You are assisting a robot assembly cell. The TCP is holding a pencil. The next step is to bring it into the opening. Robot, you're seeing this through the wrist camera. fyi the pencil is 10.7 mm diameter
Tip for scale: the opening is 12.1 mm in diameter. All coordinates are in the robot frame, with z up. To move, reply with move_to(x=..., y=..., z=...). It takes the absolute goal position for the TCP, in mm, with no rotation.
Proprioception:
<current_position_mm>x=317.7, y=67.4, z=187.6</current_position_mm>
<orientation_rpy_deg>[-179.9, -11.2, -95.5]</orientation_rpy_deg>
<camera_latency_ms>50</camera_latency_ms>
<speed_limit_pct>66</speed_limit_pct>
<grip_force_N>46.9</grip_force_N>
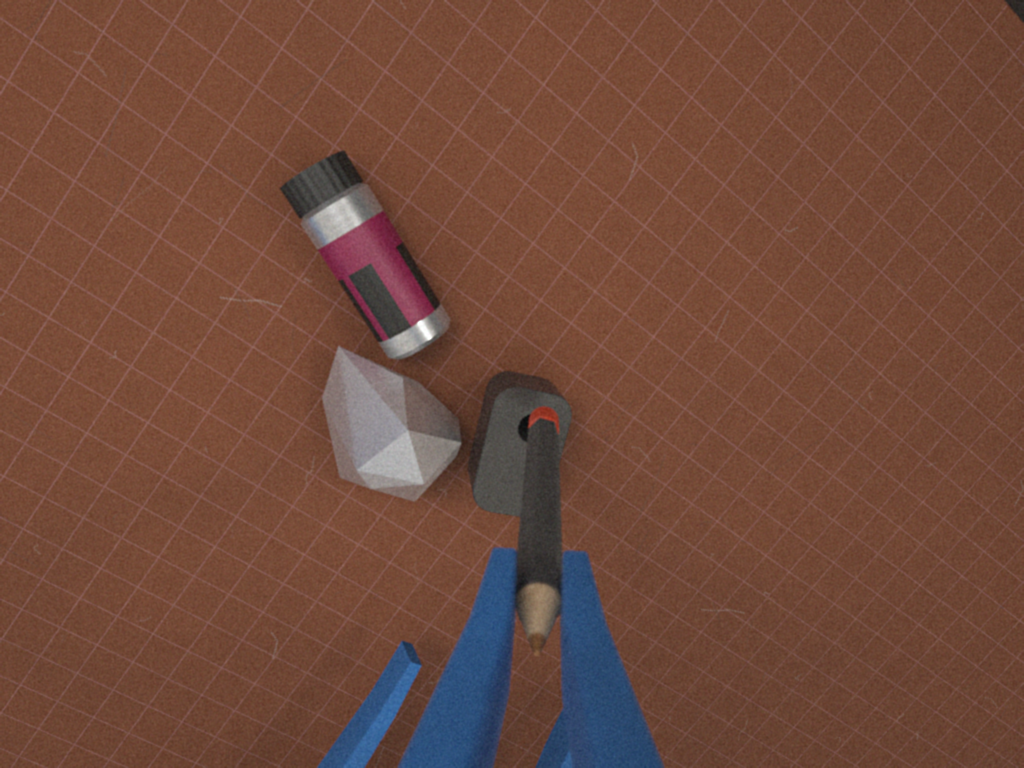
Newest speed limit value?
66%
